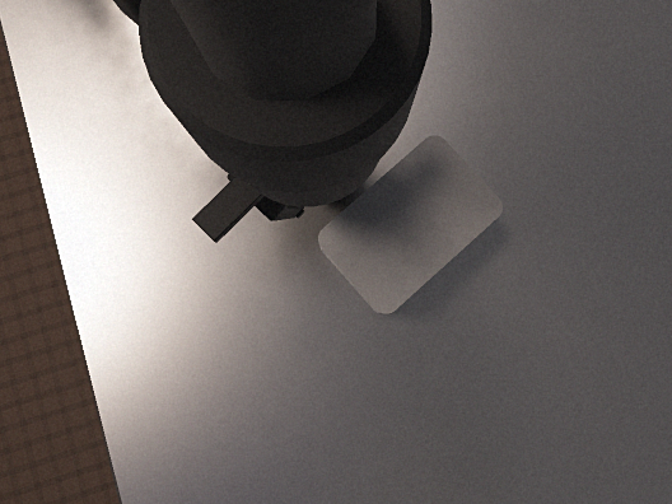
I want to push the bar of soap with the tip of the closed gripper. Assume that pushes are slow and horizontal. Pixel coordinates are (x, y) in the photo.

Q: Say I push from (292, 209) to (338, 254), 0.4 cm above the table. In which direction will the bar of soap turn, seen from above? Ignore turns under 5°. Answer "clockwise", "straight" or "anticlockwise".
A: anticlockwise
